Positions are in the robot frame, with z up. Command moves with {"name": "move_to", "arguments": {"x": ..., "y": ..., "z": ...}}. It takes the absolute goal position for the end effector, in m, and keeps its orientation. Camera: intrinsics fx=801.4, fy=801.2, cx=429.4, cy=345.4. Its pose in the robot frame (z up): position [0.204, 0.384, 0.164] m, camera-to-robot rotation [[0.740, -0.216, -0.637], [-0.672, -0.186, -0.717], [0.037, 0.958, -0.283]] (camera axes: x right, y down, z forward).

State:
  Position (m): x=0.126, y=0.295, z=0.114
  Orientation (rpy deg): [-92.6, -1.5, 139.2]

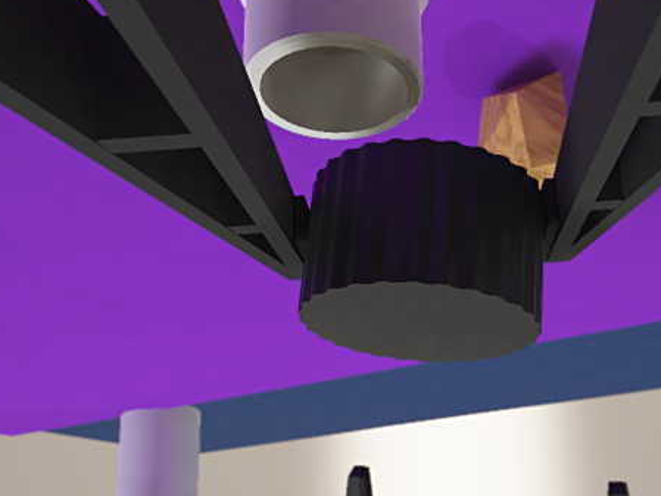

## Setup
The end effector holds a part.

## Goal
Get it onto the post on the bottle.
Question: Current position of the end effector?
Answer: x=0.126, y=0.295, z=0.114
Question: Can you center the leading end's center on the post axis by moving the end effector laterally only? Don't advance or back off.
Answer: {"name": "move_to", "arguments": {"x": 0.119, "y": 0.307, "z": 0.114}}
